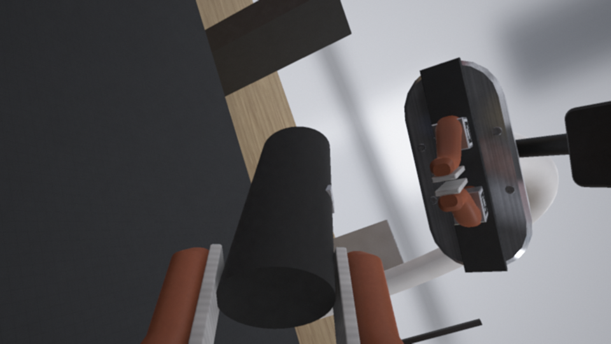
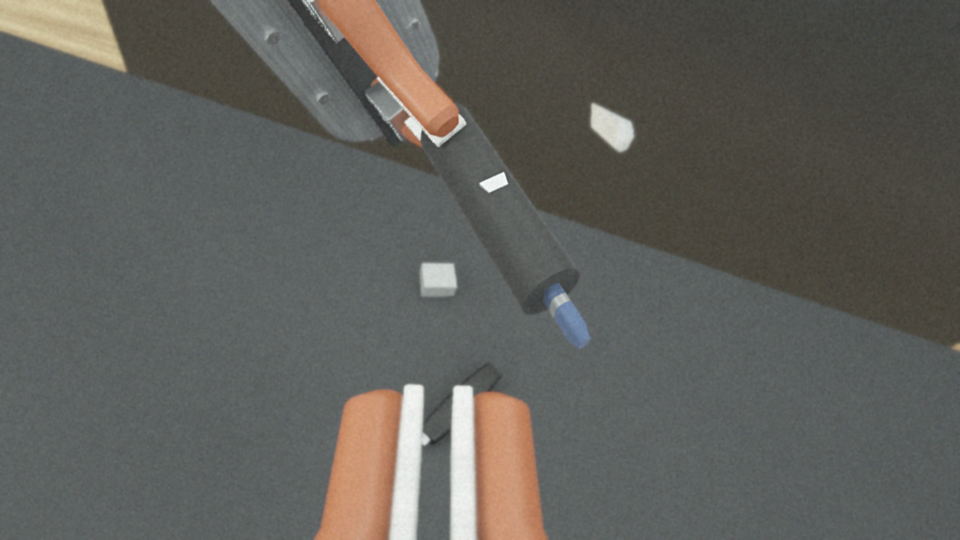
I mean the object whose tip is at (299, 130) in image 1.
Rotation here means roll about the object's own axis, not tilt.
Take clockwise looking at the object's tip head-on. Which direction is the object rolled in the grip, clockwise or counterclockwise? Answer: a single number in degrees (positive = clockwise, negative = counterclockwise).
+14
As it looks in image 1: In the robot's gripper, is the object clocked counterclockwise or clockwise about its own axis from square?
counterclockwise
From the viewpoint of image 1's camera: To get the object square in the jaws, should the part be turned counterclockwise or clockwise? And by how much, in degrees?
14 degrees clockwise
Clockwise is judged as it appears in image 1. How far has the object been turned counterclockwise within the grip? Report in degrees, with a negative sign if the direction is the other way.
+14
